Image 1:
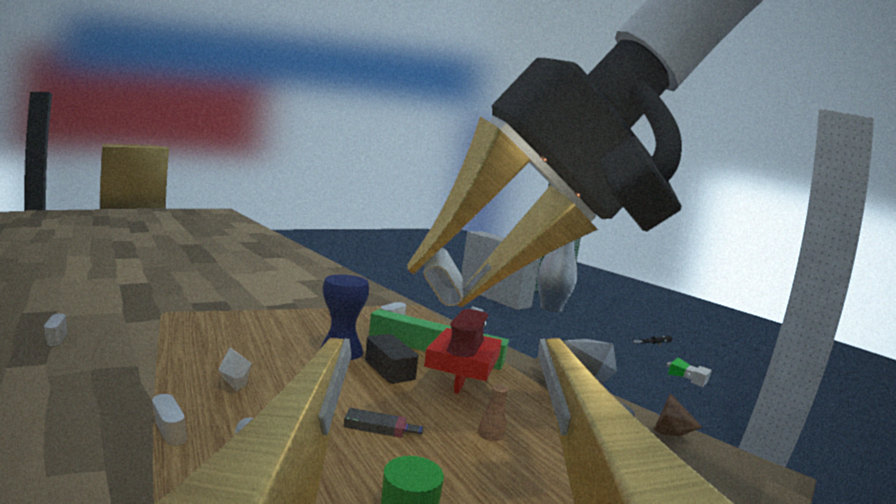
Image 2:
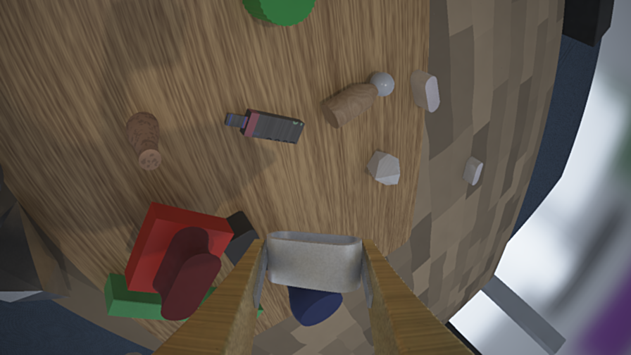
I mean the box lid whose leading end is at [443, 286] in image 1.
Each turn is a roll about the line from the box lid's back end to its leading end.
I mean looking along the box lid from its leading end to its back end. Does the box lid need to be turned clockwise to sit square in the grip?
No
